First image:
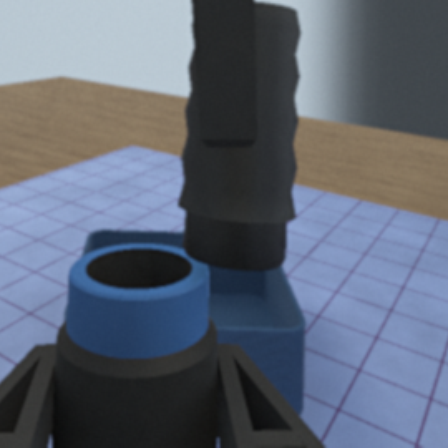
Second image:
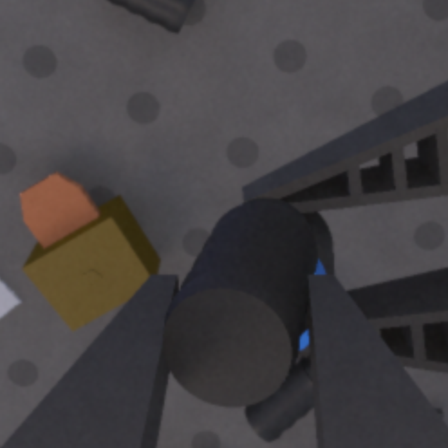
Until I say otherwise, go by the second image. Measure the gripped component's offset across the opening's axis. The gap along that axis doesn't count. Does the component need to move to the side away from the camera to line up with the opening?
Yes
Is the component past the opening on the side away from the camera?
No
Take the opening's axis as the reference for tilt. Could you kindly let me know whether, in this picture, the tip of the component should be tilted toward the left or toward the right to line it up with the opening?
The tip should be tilted toward the left.
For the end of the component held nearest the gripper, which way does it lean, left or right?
left
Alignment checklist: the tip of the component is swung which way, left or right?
right
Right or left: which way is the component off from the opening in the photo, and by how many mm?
Left, 1.6 mm
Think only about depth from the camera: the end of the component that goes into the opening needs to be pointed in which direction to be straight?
Toward the camera
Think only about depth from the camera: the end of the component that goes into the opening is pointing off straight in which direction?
Away from the camera
